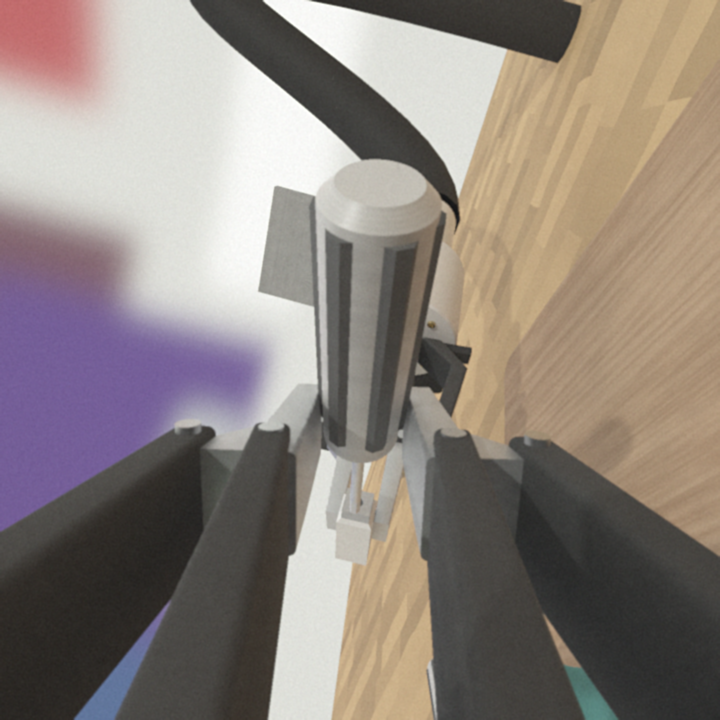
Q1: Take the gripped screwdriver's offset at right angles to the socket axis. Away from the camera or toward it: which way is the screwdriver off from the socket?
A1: toward
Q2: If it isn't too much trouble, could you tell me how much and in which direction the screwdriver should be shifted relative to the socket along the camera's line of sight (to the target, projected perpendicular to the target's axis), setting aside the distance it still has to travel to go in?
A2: 11 mm away from the camera
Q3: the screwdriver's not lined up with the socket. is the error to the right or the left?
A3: to the left
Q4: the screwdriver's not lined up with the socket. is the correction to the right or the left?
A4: to the right
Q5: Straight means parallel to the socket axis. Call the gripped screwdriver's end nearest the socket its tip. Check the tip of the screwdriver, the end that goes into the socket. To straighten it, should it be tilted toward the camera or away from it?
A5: Toward the camera
